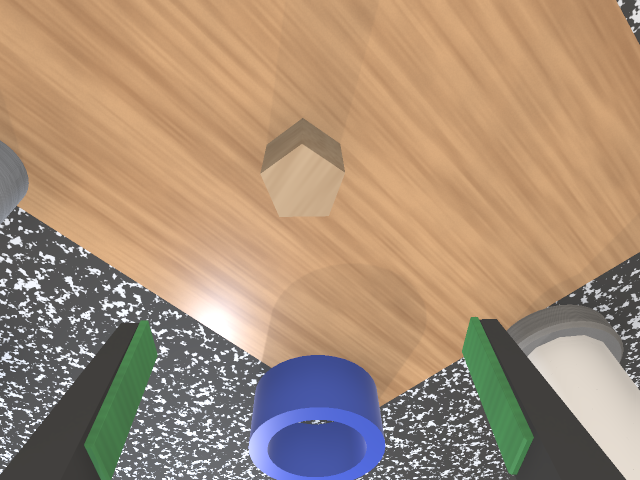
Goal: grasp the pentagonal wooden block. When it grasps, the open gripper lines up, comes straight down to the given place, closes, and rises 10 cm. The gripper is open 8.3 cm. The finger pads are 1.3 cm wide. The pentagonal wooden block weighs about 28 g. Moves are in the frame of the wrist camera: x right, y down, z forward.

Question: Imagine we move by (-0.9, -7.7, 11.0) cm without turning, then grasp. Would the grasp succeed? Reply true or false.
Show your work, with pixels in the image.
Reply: Open fingertips: (217, 140) and (377, 139)
Their height above the table: 2.4 cm
Way in: clear.
The fingers overlap it by 1.6 cm from their tips.
They meet a corner or a slope.
That's too steep for friction to hold.
Answer: false

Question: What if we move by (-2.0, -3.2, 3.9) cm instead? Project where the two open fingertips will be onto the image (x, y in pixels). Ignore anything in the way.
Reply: (139, 223) and (372, 221)

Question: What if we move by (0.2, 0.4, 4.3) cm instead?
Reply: (204, 322) and (432, 320)

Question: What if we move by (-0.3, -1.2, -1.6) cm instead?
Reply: (115, 298) and (476, 295)
